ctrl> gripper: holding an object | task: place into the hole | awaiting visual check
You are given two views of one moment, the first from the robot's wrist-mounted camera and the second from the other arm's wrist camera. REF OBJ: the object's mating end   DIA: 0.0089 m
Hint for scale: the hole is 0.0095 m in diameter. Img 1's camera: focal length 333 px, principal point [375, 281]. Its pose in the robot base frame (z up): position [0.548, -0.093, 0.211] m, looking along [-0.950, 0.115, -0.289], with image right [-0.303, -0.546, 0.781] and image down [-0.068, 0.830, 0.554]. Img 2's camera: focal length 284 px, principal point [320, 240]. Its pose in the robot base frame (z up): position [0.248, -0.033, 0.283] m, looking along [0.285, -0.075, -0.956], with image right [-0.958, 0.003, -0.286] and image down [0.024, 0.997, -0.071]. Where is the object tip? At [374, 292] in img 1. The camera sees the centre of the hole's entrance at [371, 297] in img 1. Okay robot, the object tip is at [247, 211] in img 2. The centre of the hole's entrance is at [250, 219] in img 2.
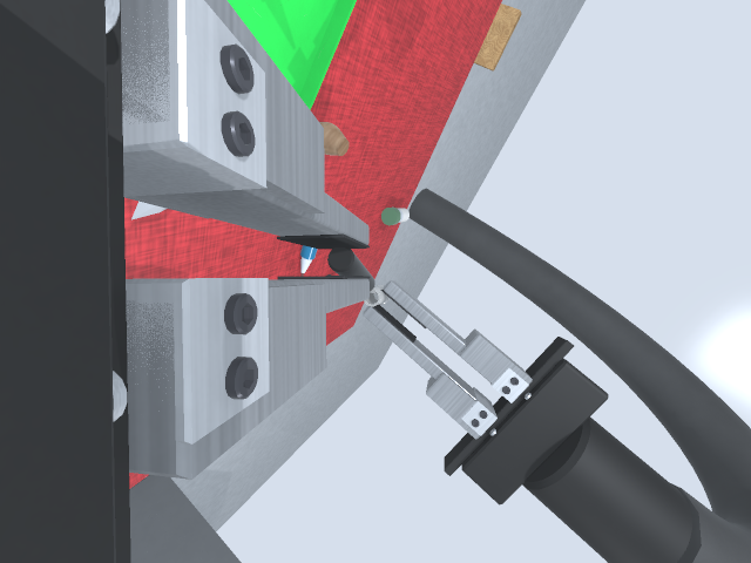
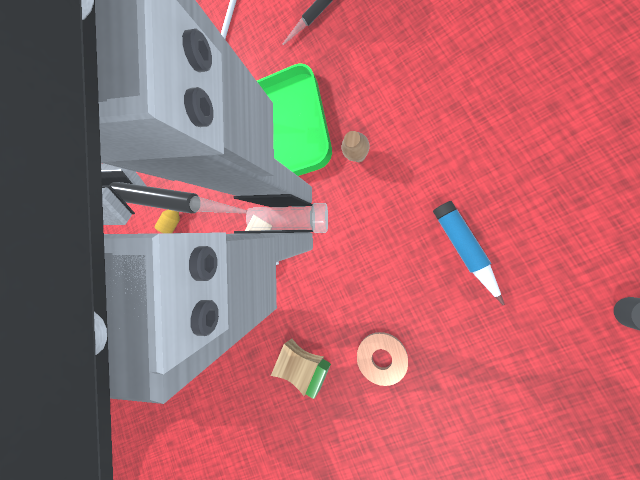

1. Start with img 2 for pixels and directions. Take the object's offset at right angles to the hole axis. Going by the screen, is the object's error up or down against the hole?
The error is up on the screen.
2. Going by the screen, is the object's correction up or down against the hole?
The correction is down on the screen.
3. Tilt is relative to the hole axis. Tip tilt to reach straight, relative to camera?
7° away from the camera.
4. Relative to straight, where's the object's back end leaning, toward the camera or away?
It's leaning away from the camera.
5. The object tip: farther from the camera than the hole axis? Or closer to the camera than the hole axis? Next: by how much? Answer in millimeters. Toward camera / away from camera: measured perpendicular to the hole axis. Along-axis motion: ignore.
1.0 mm farther
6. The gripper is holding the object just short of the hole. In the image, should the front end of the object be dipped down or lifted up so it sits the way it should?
up
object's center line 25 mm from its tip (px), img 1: [367, 286]
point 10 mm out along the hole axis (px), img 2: [233, 219]
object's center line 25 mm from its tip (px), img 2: [207, 205]
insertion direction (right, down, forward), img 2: [0.99, -0.01, -0.14]
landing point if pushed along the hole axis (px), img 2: [251, 211]
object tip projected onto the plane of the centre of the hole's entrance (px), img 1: [374, 292]
